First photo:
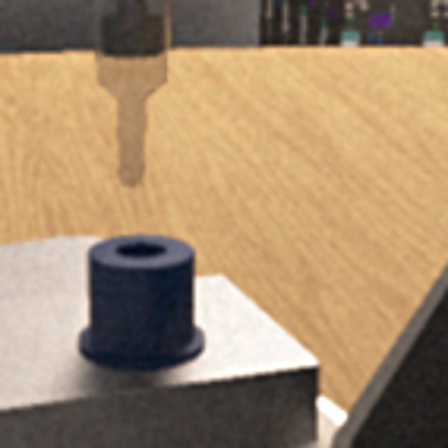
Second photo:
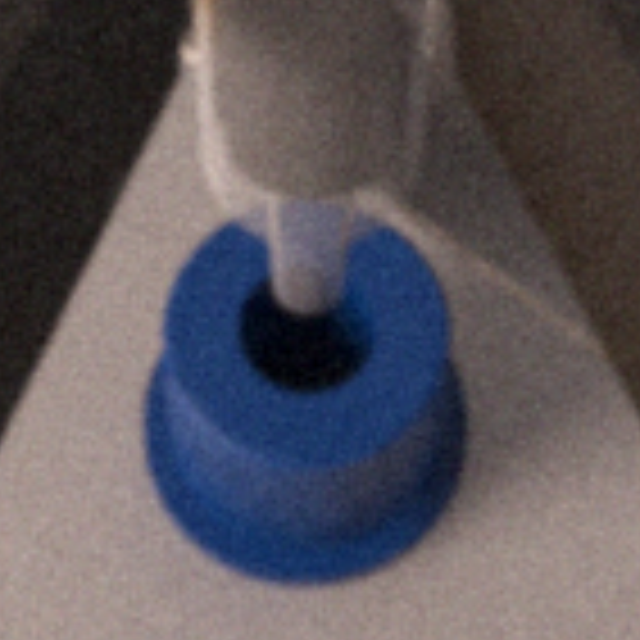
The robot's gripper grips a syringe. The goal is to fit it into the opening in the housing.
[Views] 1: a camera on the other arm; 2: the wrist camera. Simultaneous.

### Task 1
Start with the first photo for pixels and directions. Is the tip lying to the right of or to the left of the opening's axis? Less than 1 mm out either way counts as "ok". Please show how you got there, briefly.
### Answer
Tip at [131, 183], opening at [141, 250]
Gap along the axis ≈ 11.8 mm
Pushed straight in, it lands at [132, 248]
Its miss has a component of 8.9 px left
Scale that way ≈ 5.67 px/mm
Offset = 8.9 / 5.67 = 1.6 mm
Answer: Left
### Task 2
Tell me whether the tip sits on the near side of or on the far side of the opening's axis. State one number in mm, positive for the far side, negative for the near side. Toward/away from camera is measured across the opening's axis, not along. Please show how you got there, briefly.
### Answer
The first photo: tip at [131, 183], opening at [141, 250]
The second photo: tip at [309, 281], opening at [307, 328]
Let g be the gap along the axis, d the offset away from the first photo's camera, and s the offset to the right in the first photo
s ≈ -1.6 mm
In the first photo it looks 11.5 mm out along the axis: 0.95 g + 0.31 d = 11.5
In the second photo it looks 0.1 mm across the axis (right is positive): -0.82 d - 0.57 s = 0.1
Solving: g = 11.8 mm, d = 1.0 mm
Answer: 1.0
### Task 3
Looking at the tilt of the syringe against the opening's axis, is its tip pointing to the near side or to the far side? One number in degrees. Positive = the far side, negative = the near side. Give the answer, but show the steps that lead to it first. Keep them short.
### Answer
If it were straight, the syringe would be seen about 74° from end-on
It's seen about 74° from end-on
Its back end leans 74 - 74 = 0°
Answer: 0
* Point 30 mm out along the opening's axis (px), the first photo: [140, 81]
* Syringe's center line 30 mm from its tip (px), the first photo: [131, 11]
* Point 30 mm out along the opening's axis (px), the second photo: [311, 118]
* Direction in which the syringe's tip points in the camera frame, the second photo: [0.00, 0.53, 0.85]
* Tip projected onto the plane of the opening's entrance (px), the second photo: [307, 355]
